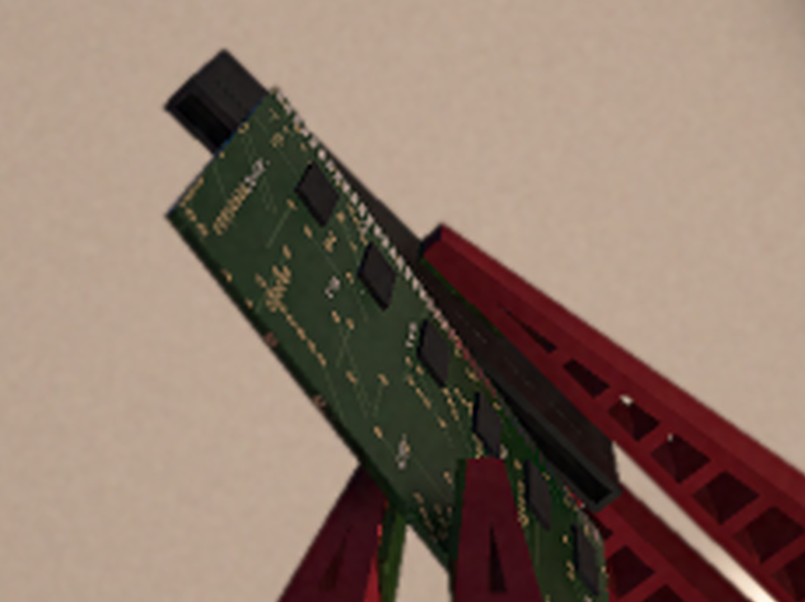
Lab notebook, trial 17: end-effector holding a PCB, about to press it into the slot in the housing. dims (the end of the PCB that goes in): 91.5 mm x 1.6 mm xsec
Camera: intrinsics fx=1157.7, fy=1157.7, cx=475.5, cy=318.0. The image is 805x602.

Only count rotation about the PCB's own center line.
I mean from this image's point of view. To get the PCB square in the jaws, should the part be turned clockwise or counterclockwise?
clockwise

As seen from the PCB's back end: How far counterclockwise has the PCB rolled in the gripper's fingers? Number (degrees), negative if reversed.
31
